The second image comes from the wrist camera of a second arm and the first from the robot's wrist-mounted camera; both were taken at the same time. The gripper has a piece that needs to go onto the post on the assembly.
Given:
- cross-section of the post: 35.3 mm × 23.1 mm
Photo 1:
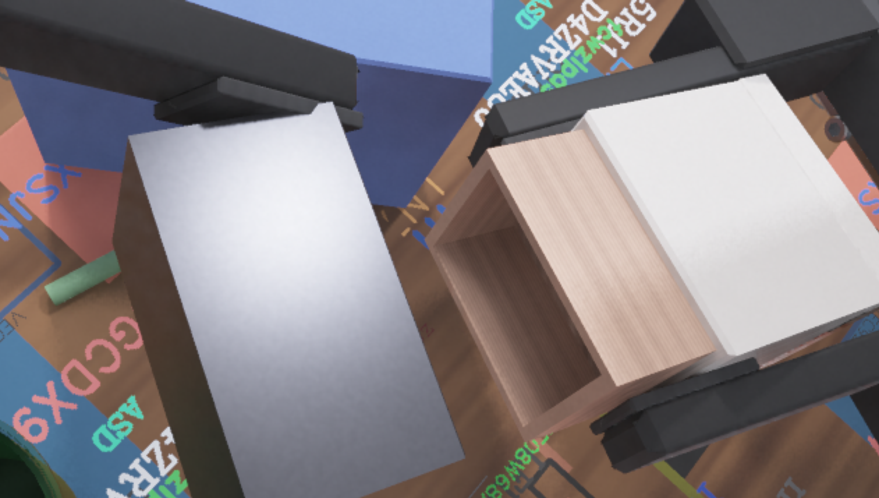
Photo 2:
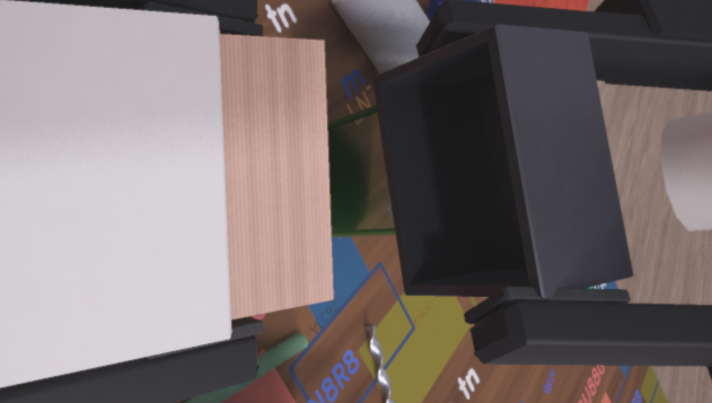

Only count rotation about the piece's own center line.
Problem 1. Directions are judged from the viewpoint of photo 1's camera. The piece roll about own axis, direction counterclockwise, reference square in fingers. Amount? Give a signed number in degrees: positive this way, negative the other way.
17
